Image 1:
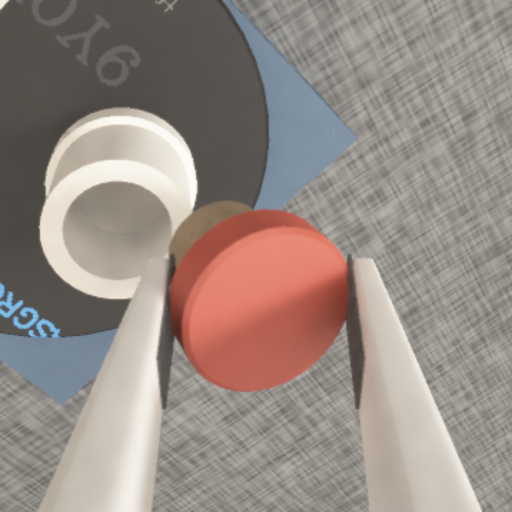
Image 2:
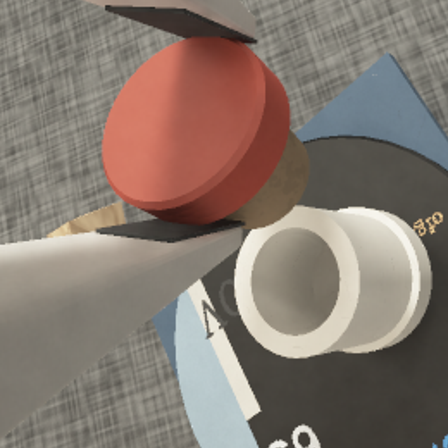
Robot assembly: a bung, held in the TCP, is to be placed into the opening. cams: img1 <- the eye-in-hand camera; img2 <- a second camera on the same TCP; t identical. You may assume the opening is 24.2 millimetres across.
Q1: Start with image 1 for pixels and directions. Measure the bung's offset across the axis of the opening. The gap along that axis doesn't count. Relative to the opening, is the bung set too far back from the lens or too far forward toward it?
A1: Too far forward toward the lens, 1.3 mm.

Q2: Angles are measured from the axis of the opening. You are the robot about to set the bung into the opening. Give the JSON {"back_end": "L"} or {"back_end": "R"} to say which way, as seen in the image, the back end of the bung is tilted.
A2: {"back_end": "R"}

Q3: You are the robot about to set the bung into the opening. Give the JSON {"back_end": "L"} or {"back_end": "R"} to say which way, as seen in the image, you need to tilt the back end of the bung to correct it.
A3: {"back_end": "L"}

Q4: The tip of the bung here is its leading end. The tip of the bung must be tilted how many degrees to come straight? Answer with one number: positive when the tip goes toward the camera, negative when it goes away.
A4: -1.8°
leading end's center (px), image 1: (218,250)
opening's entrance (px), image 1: (118,231)
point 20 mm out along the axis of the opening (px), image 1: (114,272)
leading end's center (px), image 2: (261,178)
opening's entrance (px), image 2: (293,281)
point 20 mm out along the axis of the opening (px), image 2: (234,282)
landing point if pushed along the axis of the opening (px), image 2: (303,186)
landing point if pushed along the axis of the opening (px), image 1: (213,221)
